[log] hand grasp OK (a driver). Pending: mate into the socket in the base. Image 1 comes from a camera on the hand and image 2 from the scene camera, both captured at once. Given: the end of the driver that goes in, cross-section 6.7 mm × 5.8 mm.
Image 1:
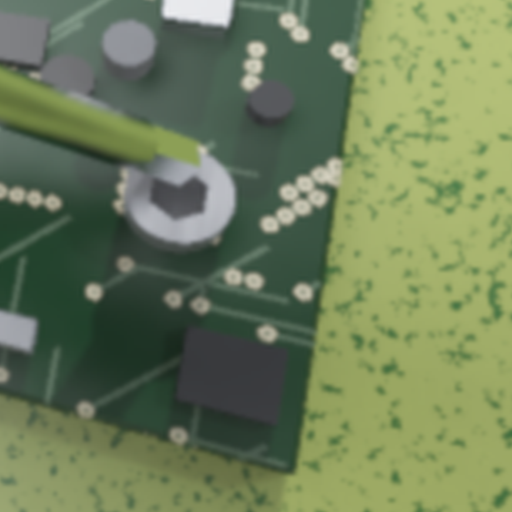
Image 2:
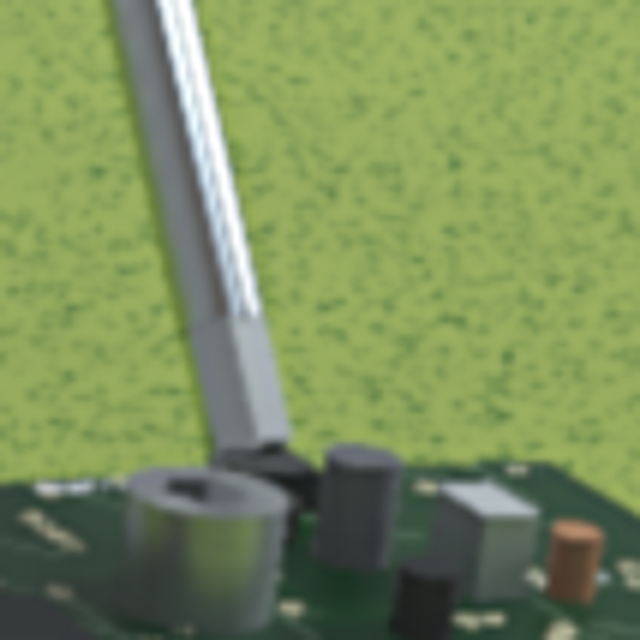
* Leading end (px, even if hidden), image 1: (178, 159)
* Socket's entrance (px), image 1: (178, 193)
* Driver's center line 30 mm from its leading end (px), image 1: (28, 106)
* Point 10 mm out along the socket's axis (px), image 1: (183, 178)
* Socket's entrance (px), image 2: (206, 491)
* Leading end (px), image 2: (251, 454)
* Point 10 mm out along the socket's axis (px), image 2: (223, 363)
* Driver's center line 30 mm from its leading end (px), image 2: (163, 72)
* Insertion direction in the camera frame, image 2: [-0.11, 0.95, 0.31]
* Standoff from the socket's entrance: 2.5 mm
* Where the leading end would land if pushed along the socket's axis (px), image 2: (246, 486)
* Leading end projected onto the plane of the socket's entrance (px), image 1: (177, 163)

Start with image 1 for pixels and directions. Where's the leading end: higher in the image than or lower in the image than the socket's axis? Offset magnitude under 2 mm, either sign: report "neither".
Higher

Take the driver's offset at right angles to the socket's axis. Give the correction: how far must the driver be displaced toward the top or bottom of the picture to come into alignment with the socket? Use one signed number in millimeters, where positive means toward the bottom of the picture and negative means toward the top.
+3.8 mm

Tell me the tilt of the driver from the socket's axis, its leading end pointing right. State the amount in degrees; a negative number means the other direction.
+32.0

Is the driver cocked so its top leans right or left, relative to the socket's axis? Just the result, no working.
Left

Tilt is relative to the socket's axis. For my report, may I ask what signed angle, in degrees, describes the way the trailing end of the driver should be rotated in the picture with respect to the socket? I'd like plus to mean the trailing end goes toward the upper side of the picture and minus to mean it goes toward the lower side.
-4.8°

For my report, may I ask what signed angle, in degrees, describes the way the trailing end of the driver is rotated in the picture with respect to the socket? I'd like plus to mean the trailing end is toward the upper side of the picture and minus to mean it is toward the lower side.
+4.8°

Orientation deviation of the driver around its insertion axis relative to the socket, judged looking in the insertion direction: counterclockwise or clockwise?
counterclockwise

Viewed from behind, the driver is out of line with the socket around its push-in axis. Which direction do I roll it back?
Clockwise

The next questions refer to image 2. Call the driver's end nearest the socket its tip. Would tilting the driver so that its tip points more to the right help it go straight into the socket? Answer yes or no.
no

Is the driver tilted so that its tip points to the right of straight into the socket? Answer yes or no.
yes
